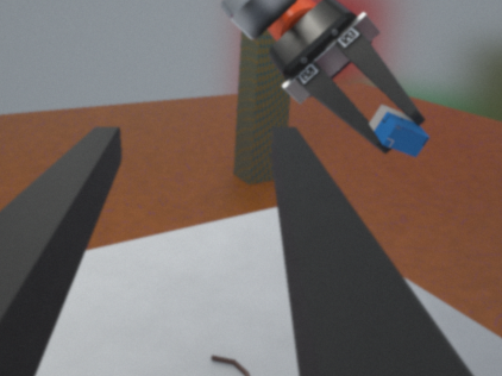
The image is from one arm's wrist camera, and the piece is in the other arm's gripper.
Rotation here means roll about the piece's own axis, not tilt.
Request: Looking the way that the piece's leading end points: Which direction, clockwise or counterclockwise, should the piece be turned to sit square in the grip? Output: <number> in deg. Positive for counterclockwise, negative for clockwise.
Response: 22
